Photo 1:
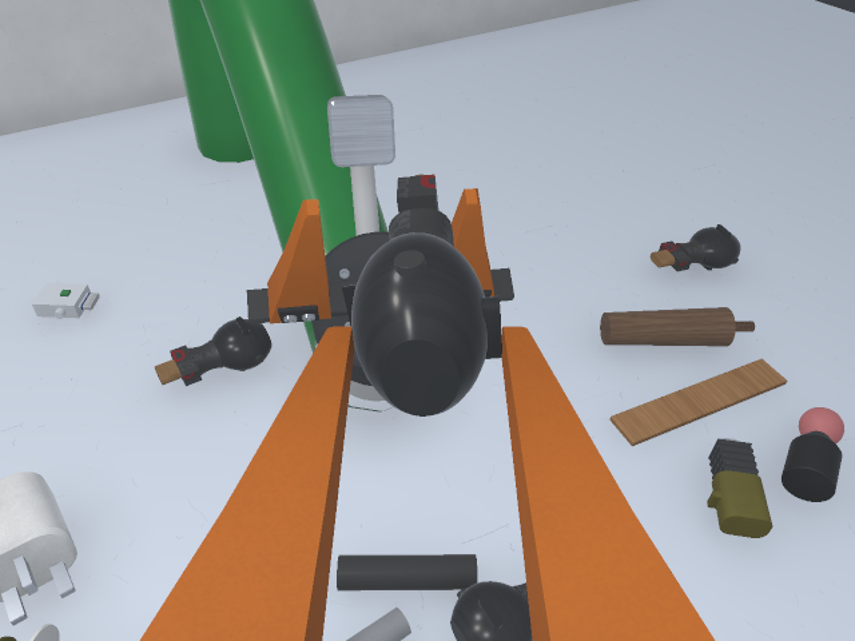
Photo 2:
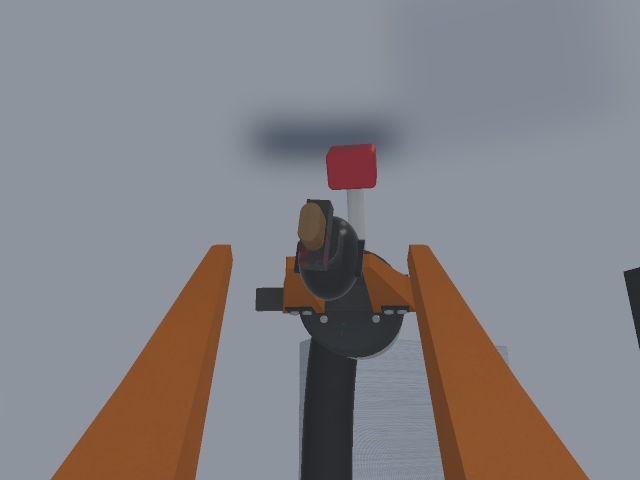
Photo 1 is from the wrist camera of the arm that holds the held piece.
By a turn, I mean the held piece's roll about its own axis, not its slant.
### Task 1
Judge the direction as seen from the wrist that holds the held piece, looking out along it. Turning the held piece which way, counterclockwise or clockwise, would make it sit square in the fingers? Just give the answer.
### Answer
clockwise
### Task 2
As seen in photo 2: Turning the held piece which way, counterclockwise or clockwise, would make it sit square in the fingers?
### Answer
counterclockwise
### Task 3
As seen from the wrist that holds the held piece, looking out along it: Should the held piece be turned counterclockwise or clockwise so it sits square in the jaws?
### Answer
clockwise
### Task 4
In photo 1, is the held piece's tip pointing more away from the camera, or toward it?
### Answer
away
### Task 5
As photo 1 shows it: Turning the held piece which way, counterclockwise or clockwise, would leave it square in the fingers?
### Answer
clockwise
